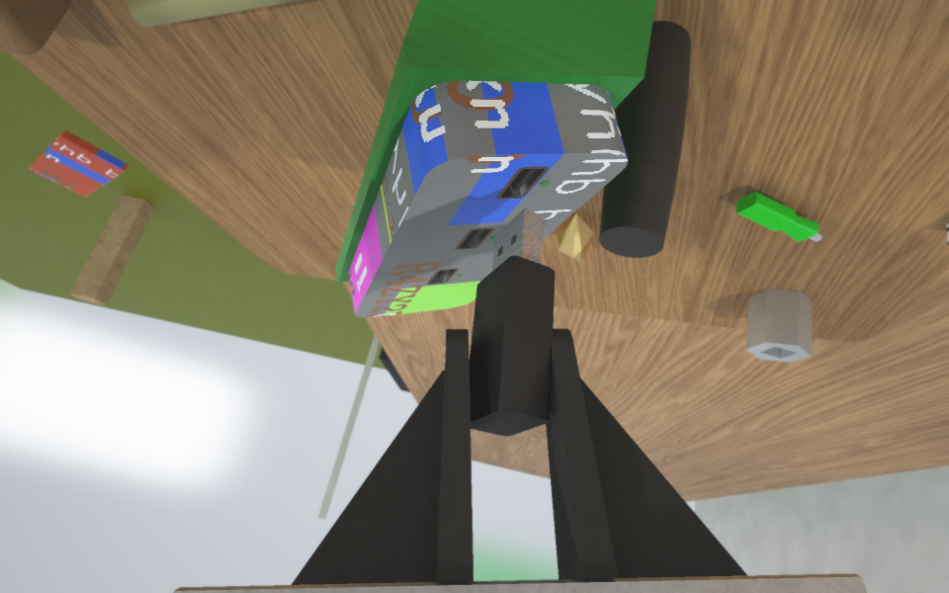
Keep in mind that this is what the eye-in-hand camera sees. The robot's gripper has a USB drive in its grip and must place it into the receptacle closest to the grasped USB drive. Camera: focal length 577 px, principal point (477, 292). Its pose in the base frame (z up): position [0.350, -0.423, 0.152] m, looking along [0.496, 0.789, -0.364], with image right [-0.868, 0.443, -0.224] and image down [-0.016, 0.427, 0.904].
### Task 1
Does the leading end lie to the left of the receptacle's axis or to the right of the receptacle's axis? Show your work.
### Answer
Leading end at (518, 225), receptacle at (521, 183)
Gap along the axis ≈ 7.8 mm
Pushed straight in, it lands at (510, 190)
Its miss has a component of 12.4 px left
Scale that way ≈ 4.91 px/mm
Offset = 12.4 / 4.91 = 2.5 mm
=> left
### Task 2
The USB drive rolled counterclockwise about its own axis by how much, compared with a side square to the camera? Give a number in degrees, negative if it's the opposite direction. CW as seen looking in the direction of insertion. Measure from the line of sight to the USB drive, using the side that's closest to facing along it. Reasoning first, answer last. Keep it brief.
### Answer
Across its leading end, its midline runs from (508, 221) to (527, 229)
Square to the camera, that would run from (507, 224) to (529, 226)
So it's rolled about 29° clockwise
=> -29
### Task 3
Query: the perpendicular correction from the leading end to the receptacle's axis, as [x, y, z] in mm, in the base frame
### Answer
[-3.0, -1.3, -0.5]
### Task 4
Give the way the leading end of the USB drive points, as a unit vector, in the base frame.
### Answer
[0.16, 0.03, -0.99]
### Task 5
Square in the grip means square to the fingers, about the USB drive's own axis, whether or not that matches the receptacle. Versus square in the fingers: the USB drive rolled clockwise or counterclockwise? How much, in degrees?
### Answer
clockwise, 25°
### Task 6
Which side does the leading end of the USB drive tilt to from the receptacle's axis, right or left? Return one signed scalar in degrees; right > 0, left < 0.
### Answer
14
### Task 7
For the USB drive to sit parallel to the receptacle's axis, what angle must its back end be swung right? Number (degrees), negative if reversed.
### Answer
14
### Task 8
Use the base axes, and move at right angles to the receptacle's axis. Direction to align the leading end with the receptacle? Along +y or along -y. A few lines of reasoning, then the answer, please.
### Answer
Move right ≈ 2.5 mm, along [-0.89, 0.25, -0.38]
Move to the far side ≈ -2.2 mm, along [0.34, 0.92, -0.20]
y: 2.5 × 0.25 + -2.2 × 0.92 = -1.4 mm
=> -y
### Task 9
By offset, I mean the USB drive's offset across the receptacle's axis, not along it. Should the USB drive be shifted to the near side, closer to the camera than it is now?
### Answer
Yes
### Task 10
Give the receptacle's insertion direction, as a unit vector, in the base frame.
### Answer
[0.30, -0.31, -0.90]
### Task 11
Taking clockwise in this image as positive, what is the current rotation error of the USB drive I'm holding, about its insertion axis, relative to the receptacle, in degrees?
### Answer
+9°
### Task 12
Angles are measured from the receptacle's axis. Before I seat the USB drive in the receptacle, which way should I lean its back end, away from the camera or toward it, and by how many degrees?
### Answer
Away from the camera, by 17 degrees.
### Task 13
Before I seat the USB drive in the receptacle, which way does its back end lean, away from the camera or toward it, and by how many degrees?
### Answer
Toward the camera, by 17 degrees.
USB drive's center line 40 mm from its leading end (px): (504, 418)
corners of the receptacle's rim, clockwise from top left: (522, 169), (545, 168), (520, 196), (499, 197)
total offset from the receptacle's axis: 3.3 mm
